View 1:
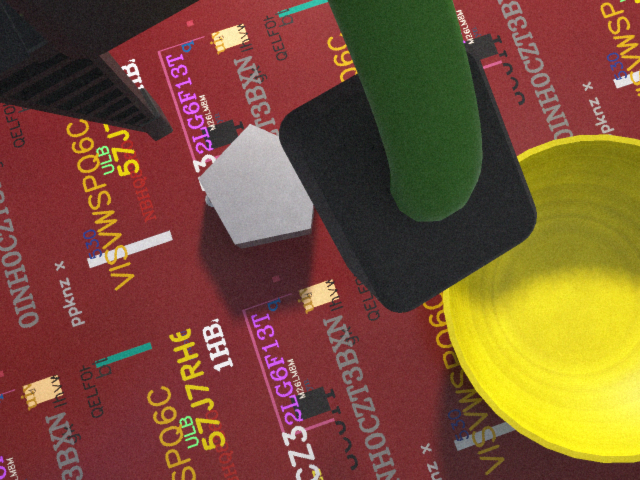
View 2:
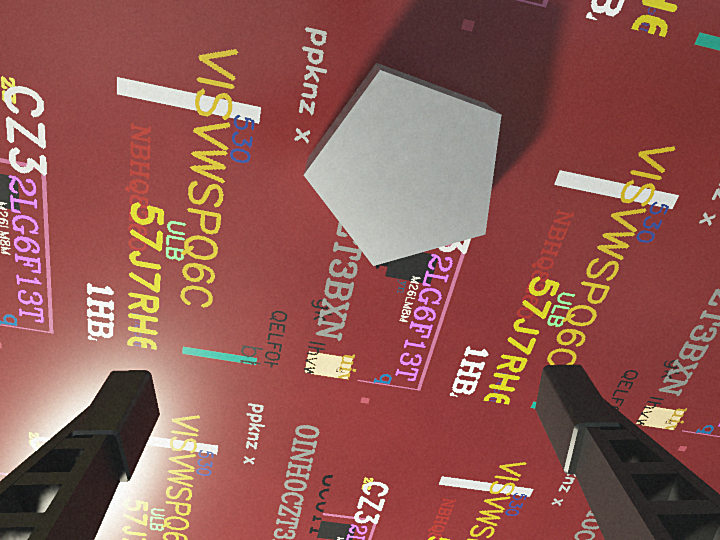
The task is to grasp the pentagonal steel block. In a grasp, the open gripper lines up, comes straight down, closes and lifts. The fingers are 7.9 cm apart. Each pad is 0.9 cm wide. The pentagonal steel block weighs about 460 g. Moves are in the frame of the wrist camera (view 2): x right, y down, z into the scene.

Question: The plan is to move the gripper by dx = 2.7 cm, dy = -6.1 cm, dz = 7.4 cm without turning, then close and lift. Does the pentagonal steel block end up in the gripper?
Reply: No.

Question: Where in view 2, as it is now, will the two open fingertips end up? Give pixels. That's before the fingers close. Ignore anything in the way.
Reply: (317, 166) and (545, 165)
